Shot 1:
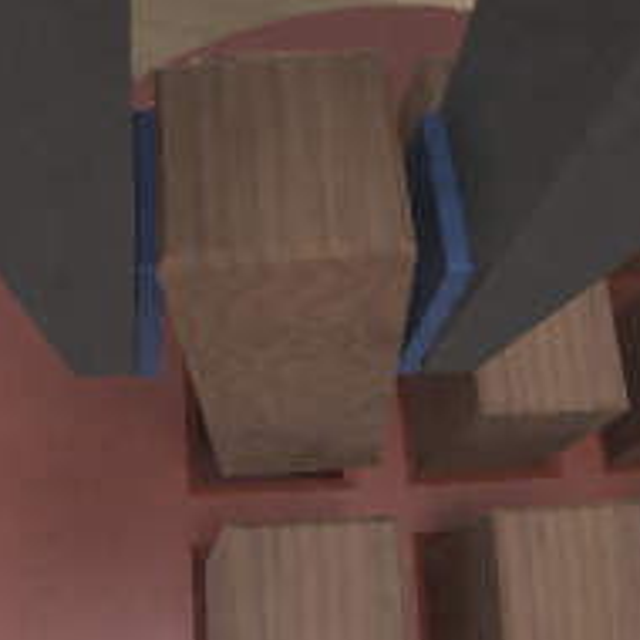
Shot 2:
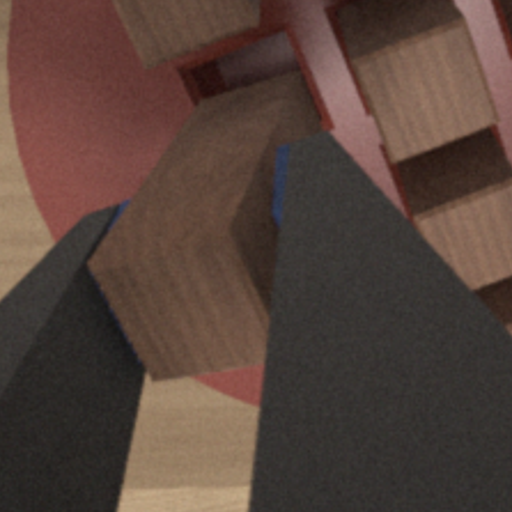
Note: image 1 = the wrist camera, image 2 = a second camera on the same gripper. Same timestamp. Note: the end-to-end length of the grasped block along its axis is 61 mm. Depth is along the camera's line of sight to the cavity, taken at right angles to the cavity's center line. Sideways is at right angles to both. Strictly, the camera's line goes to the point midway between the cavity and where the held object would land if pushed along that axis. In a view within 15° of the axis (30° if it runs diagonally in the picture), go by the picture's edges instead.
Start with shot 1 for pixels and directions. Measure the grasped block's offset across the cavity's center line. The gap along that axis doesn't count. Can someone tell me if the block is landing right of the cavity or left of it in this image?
It's landing right of it.
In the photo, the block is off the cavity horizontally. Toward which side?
The right side
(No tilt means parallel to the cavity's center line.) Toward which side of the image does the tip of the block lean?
Right
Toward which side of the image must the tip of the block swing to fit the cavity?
Left
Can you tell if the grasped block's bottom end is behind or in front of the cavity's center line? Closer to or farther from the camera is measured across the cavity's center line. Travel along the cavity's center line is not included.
In front
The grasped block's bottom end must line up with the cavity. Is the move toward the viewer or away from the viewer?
Away
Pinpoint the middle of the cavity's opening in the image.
(270, 408)
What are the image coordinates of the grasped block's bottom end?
(296, 400)
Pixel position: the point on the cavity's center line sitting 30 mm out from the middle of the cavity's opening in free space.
(300, 336)
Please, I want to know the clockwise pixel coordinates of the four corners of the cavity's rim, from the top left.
(194, 342), (334, 338), (347, 475), (202, 481)
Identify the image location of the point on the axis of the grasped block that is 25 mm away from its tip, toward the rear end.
(291, 324)
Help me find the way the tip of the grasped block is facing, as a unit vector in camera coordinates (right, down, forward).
[0.19, 0.37, 0.91]
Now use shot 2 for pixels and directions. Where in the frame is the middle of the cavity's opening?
(256, 98)
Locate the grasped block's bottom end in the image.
(269, 131)
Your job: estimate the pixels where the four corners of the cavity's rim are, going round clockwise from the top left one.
(188, 72), (284, 33), (323, 124), (230, 159)
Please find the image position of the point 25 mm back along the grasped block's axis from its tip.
(242, 191)
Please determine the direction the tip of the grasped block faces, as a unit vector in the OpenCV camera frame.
[0.15, -0.32, 0.93]
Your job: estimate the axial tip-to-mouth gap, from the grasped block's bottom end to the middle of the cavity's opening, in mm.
12.8 mm
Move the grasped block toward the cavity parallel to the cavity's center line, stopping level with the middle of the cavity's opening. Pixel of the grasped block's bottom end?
(270, 106)
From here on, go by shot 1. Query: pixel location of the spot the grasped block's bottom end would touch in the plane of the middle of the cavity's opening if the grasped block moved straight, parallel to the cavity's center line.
(284, 425)
